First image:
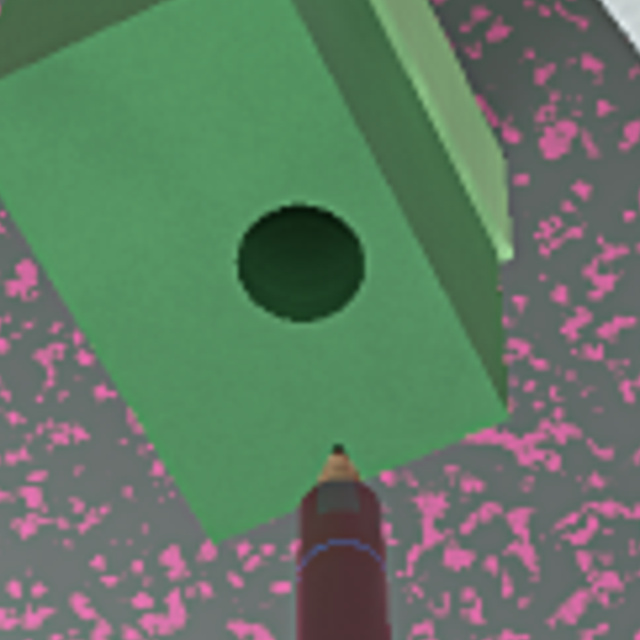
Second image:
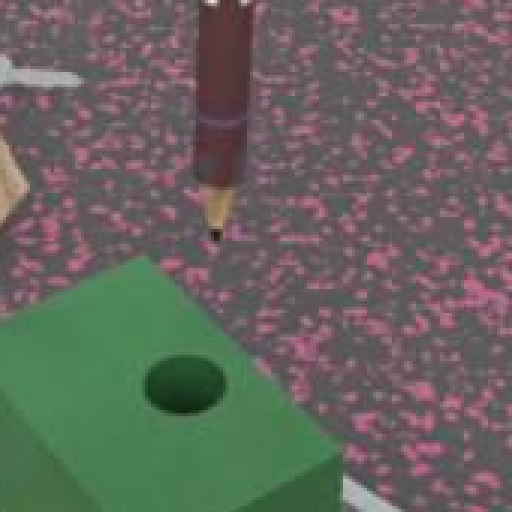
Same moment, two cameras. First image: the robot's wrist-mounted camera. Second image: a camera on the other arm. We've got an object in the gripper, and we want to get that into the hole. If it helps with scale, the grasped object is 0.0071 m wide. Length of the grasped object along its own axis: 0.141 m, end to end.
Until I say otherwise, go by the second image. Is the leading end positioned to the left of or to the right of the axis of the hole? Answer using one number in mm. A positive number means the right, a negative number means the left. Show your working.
Leading end at (216, 241), hole at (184, 384)
Gap along the axis ≈ 31.1 mm
Pushed straight in, it lands at (219, 398)
Its miss has a component of 34.4 px to the right
Scale that way ≈ 6.57 px/mm
Offset = 34.4 / 6.57 = 5.2 mm
Final answer: 5.2
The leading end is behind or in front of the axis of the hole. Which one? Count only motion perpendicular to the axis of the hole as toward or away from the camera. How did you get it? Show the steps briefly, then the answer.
The second image: leading end at (216, 241), hole at (184, 384)
The first image: leading end at (338, 447), hole at (301, 264)
Let g be the gap along the axis, d the offset away from the second image's camera, and s the offset to the right in the second image
s ≈ 5.2 mm
In the second image it looks 19.6 mm out along the axis: 0.71 g + 0.71 d - 0.01 s = 19.6
In the first image it looks 15.6 mm out along the axis: 0.41 g - 0.91 d - 0.01 s = 15.6
Solving: g = 30.9 mm, d = -3.3 mm
Final answer: In front
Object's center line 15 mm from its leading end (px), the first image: (341, 534)
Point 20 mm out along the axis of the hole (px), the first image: (290, 352)
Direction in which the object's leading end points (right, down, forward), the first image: [-0.08, -0.44, 0.89]
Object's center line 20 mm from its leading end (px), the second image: (221, 123)
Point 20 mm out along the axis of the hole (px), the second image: (180, 286)
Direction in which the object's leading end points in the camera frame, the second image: [-0.05, 0.77, 0.63]
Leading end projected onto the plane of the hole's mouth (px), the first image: (349, 300)
